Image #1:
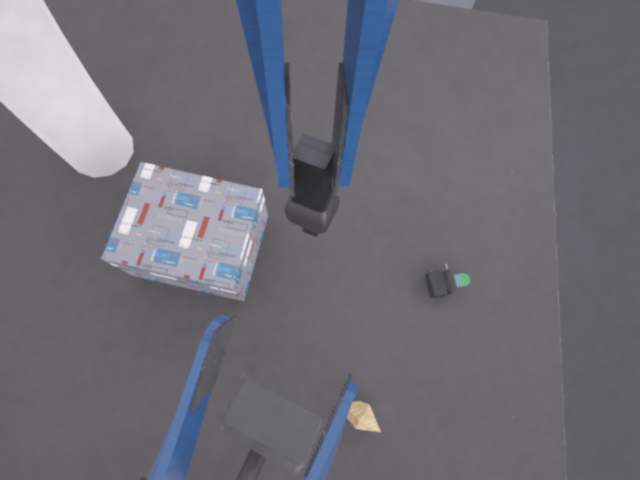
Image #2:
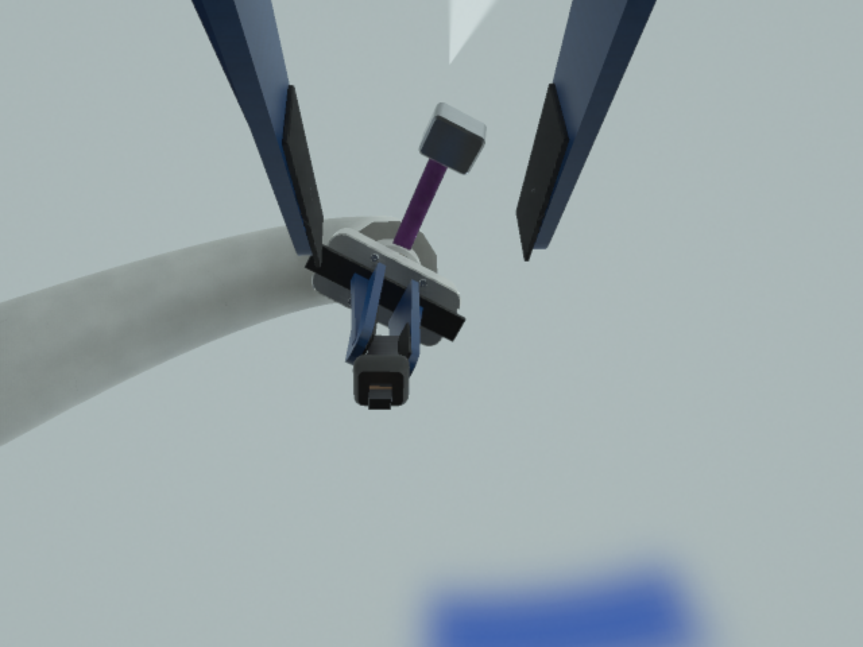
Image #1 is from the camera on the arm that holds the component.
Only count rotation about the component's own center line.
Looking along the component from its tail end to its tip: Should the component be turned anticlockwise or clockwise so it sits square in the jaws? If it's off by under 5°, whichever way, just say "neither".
anticlockwise

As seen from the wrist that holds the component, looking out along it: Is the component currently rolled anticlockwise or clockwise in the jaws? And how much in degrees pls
clockwise, 27°

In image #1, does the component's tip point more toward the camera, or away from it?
away

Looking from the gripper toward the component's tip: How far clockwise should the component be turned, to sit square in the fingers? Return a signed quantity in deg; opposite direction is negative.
-27

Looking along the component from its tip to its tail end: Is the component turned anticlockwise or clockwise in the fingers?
anticlockwise
